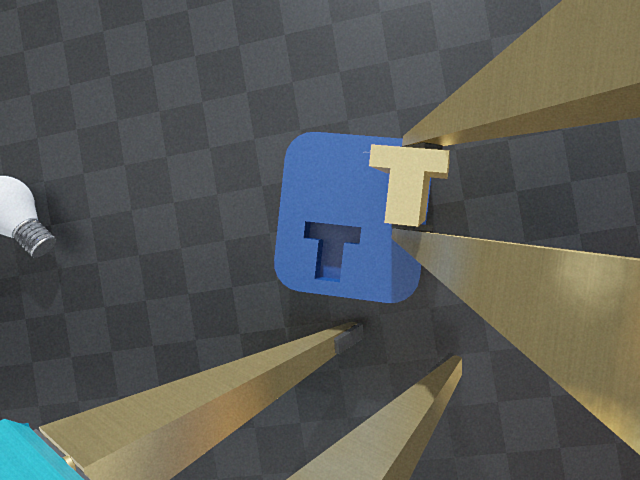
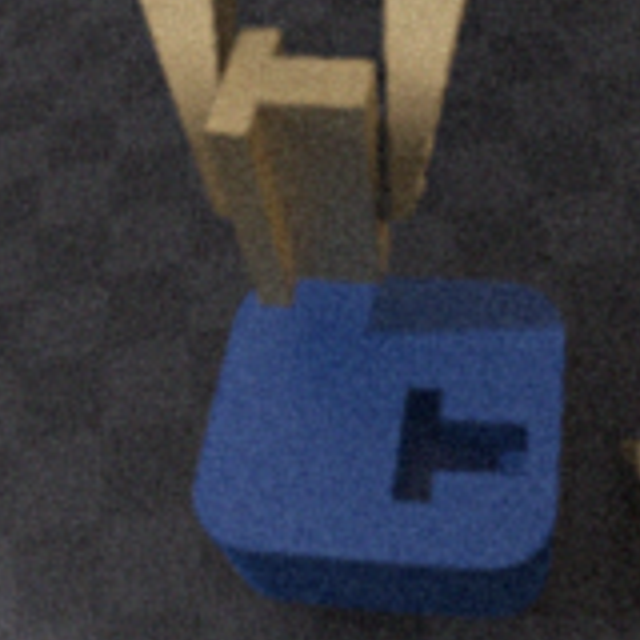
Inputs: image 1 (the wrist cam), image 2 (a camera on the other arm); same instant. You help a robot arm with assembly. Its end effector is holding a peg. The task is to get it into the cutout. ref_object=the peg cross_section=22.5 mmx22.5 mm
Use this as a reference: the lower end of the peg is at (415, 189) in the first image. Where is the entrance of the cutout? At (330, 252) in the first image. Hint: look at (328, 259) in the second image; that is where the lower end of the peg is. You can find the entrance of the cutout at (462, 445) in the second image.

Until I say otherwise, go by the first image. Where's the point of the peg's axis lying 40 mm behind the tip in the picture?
(407, 186)
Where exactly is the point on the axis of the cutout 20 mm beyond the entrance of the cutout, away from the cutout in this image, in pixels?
(321, 255)
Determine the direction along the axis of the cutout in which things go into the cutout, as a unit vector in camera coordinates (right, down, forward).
[0.18, -0.01, 0.98]
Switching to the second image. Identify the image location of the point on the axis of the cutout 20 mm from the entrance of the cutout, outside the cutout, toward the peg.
(457, 390)
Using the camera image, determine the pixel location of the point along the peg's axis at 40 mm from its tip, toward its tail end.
(300, 113)
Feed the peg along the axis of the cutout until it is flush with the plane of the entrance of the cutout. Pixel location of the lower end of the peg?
(337, 295)
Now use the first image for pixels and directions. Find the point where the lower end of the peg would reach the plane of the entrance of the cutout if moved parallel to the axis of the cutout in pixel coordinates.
(415, 191)
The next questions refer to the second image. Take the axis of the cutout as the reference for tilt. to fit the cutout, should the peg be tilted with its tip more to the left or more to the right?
right
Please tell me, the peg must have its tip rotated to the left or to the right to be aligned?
To the right.
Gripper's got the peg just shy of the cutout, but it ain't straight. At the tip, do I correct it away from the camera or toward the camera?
Toward
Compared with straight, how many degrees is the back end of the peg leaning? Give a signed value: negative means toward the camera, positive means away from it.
-3.4°
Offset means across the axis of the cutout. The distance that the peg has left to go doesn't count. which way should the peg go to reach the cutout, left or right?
right
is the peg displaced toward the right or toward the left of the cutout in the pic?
toward the left
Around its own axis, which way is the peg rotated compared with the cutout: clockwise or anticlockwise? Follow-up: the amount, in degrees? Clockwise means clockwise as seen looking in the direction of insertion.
Clockwise, 0.2°
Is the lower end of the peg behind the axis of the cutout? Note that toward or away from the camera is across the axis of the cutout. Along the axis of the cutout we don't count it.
Yes
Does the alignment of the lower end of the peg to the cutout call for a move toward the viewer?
Yes
